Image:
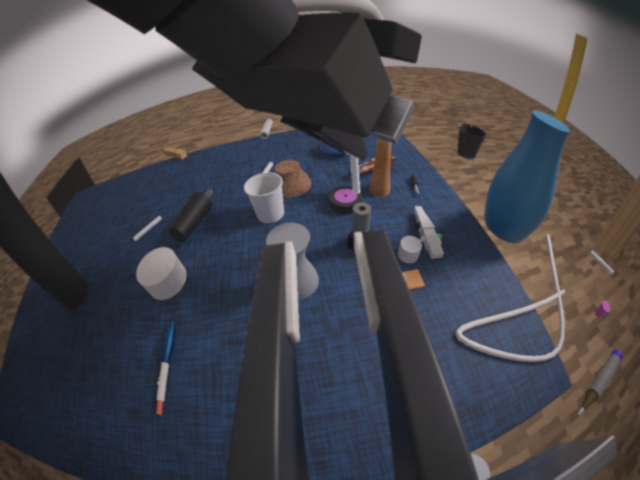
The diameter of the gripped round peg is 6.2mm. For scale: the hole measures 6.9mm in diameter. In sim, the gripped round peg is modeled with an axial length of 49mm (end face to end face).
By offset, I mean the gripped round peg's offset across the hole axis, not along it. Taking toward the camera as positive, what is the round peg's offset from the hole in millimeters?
-3 mm
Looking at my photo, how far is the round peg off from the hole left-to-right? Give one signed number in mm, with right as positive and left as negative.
-6 mm
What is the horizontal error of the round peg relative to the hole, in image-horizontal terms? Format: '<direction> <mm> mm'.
left 6 mm
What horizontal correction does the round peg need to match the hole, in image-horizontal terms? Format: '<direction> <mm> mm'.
right 6 mm
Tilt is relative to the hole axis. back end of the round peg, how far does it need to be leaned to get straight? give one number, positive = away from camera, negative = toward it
+3.8°
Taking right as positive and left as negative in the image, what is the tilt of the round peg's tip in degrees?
4.5°
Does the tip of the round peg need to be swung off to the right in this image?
No.
